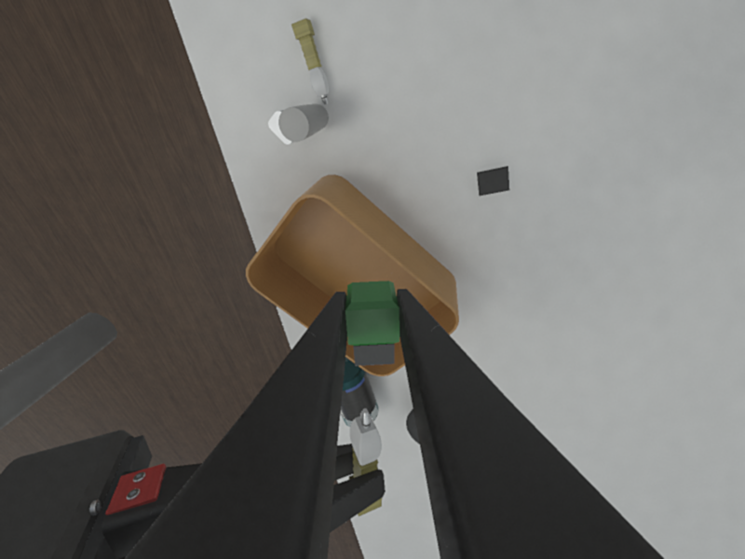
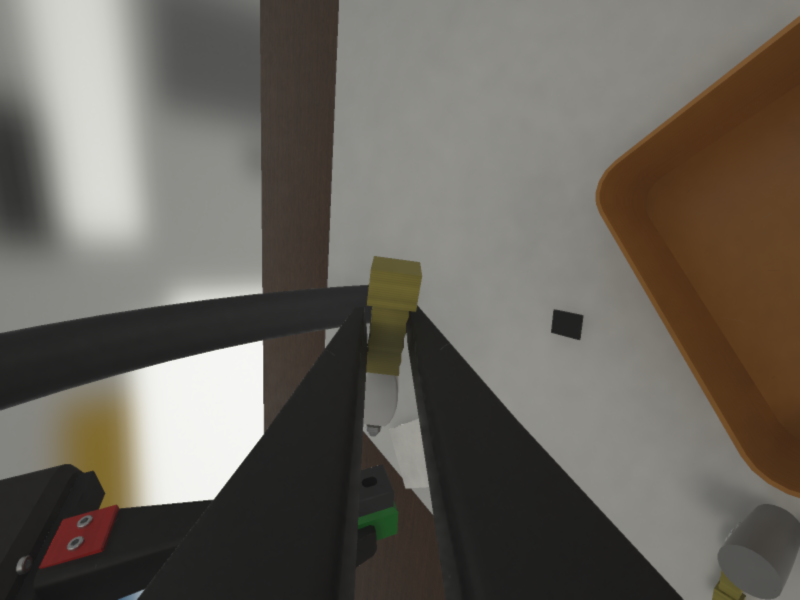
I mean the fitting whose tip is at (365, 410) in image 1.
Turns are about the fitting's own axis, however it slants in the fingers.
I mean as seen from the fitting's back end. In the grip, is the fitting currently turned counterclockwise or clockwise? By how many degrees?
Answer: 3 degrees clockwise
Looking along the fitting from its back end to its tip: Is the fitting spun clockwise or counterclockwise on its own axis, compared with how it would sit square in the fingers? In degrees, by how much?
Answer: 3 degrees clockwise
